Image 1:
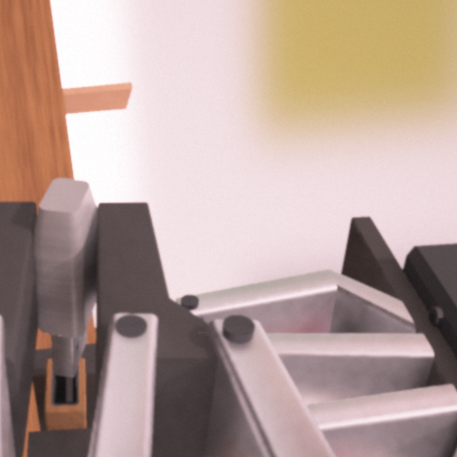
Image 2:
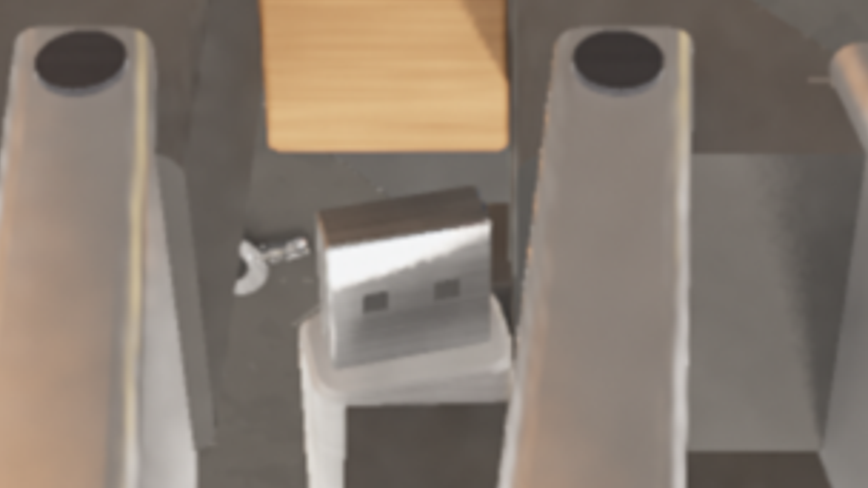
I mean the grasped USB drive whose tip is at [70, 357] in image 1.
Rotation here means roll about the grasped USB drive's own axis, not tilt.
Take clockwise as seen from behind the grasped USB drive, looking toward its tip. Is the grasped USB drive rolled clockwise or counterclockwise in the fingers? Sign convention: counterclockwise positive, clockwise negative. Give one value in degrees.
-12

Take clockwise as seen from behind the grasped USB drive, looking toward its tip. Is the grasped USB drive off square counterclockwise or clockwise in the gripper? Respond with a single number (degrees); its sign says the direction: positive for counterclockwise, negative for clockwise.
-12

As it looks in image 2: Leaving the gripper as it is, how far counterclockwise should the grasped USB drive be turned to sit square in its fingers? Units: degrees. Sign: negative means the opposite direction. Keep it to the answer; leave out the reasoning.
-12
